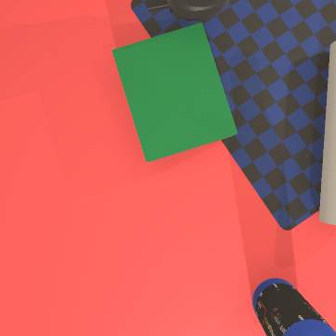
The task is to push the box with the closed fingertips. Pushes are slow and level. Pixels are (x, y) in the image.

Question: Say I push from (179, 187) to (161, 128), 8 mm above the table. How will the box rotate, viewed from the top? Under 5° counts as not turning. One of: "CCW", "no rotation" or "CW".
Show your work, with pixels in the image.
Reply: In the image, it goes mostly up.
The center of mass is at (174, 95).
The push's line passes left of the center of mass.
Pushing up, left of the center of mass, turns it clockwise.
Answer: CW
